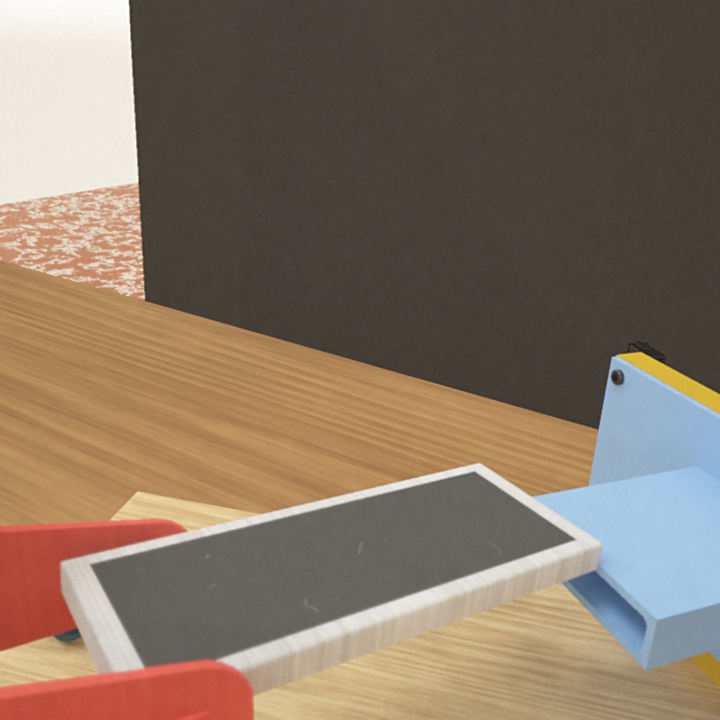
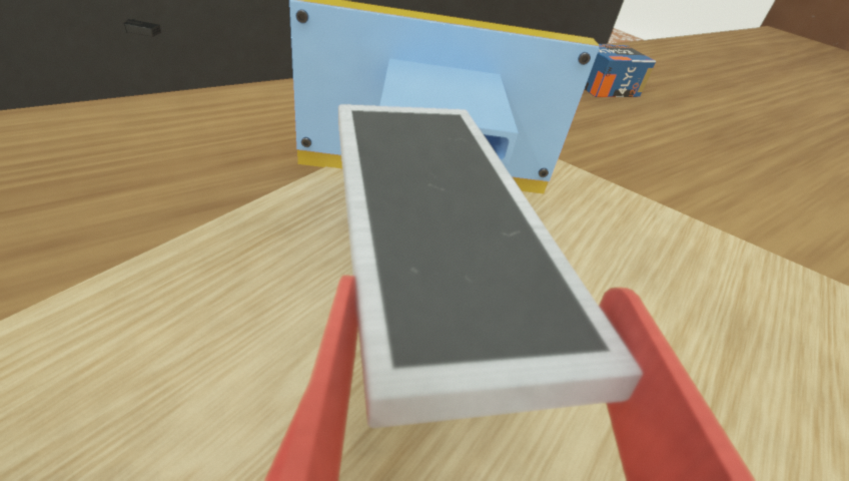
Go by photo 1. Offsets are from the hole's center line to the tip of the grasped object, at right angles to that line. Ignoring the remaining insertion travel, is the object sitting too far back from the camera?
Yes.
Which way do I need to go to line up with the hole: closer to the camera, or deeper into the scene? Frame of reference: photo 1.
Closer to the camera.
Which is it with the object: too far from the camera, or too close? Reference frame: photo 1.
Too far from the camera, 6.9 mm.
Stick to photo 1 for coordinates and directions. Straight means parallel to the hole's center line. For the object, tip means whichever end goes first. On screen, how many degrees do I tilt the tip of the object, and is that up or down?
4°, down
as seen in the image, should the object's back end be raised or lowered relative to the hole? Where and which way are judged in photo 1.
it should be raised.
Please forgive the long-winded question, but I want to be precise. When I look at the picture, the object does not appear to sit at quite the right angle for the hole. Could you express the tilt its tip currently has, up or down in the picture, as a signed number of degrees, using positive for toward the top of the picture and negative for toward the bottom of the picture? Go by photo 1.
+4°
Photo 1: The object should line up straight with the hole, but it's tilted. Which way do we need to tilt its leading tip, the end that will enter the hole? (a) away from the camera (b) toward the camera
b
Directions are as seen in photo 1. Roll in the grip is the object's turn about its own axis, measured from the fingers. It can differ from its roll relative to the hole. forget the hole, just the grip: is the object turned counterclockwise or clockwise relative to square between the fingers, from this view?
clockwise
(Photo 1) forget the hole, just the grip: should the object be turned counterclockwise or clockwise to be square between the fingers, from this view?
counterclockwise
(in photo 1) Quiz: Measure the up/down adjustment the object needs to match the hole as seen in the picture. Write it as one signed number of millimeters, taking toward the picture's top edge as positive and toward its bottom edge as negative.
-18.6 mm
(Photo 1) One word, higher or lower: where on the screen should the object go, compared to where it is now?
lower
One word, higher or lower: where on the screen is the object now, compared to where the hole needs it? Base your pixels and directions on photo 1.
higher
